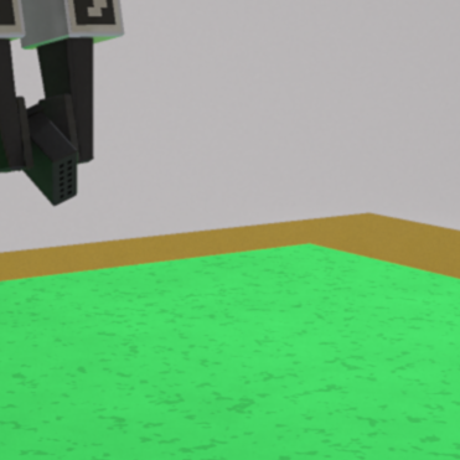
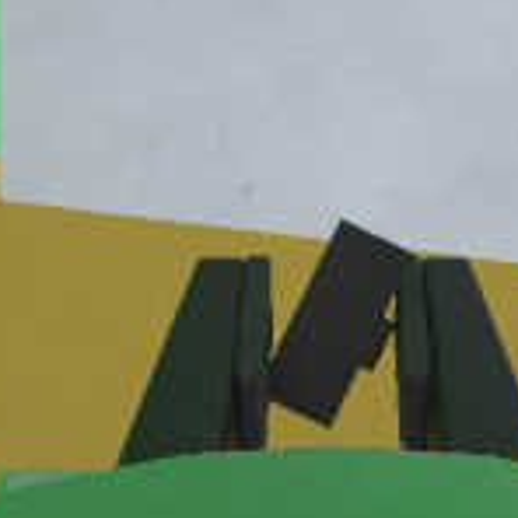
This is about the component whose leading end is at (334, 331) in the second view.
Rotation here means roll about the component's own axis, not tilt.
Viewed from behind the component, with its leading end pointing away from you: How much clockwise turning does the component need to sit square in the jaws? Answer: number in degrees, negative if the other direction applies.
-26

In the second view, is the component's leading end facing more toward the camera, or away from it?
Away

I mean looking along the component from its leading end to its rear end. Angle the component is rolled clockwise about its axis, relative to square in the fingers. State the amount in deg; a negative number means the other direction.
-26

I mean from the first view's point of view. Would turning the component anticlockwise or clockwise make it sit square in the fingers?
Clockwise
